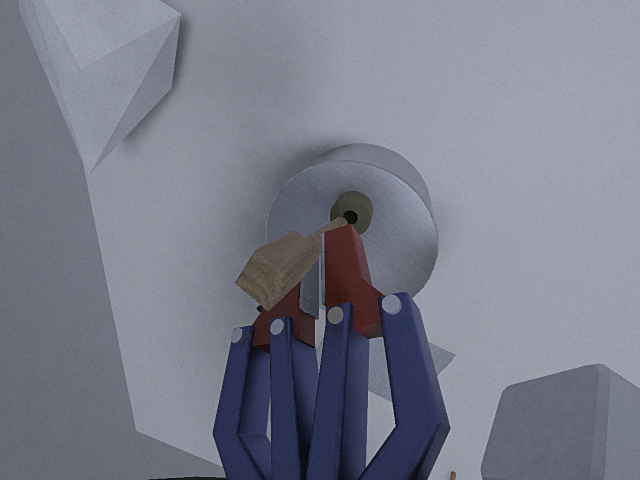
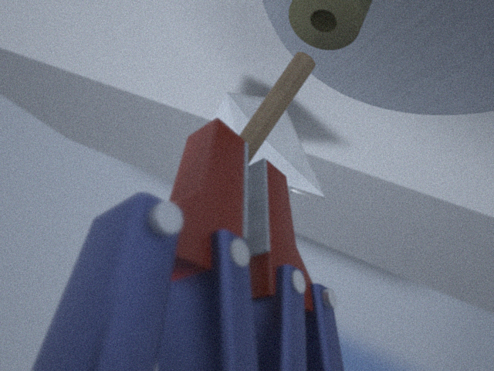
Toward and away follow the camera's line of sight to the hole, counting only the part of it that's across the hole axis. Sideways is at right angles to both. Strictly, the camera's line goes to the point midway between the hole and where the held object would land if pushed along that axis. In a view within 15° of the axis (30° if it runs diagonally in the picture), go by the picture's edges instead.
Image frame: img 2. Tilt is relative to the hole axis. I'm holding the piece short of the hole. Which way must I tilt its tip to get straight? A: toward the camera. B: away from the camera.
B
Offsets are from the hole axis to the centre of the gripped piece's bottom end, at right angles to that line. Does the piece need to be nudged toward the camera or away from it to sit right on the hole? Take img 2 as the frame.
Toward it
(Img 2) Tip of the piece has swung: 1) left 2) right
2
